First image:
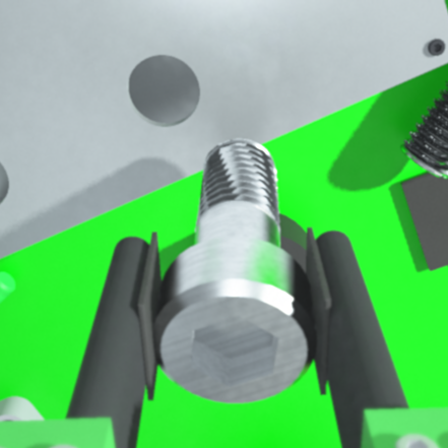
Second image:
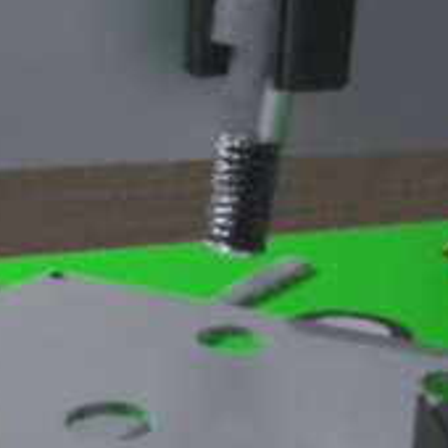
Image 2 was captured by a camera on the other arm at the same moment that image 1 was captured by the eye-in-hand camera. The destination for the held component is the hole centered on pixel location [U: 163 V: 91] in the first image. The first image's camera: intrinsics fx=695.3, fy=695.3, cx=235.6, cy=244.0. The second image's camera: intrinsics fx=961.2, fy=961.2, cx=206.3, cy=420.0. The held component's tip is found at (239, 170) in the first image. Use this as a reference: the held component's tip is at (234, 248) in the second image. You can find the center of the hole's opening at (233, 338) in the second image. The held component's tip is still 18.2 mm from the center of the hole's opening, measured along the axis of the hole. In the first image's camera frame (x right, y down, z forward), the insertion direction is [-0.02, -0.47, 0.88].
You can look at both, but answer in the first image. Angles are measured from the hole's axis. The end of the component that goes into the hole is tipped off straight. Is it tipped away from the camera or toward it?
toward
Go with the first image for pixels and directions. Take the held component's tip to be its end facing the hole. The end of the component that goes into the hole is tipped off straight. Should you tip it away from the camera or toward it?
away
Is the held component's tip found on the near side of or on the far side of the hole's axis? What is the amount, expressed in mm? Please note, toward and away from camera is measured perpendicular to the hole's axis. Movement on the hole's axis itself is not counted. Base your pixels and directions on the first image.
Far side, 14.2 mm
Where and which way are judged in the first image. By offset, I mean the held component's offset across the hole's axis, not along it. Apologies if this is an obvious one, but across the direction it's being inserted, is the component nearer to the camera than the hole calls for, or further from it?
further
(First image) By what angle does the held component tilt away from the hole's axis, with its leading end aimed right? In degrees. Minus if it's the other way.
1
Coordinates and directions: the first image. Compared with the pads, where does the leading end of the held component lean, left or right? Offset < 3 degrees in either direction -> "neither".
neither
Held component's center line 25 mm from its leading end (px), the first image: (238, 220)
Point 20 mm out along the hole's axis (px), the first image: (157, 113)
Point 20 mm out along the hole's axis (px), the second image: (237, 267)
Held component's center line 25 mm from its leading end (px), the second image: (248, 161)
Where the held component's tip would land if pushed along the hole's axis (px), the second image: (231, 307)
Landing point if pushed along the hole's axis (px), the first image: (238, 147)
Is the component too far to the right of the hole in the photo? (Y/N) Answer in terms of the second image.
N
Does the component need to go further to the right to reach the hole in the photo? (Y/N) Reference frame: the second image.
Y
